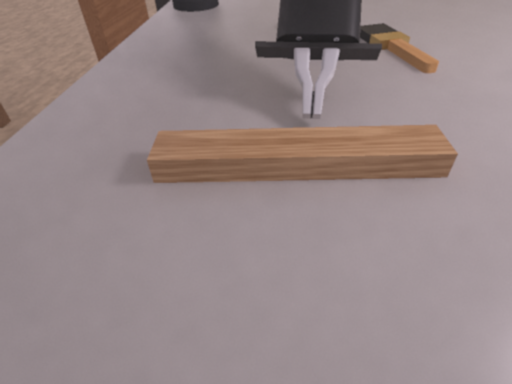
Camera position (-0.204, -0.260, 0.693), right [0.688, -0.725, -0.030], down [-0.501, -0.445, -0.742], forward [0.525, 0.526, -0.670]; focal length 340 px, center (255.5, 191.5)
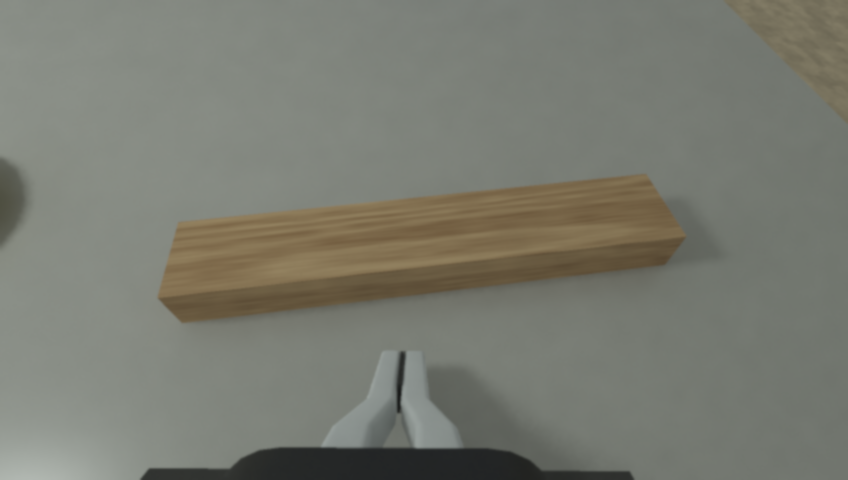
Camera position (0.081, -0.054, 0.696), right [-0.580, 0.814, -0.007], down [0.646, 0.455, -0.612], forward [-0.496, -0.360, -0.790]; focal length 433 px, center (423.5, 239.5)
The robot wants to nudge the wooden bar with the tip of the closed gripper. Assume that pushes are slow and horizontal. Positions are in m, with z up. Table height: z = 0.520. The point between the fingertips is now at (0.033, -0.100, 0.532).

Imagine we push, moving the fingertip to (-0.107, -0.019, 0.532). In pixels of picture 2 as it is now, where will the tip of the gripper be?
(709, 230)

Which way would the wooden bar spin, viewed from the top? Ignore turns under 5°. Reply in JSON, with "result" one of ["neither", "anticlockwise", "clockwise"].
{"result": "neither"}
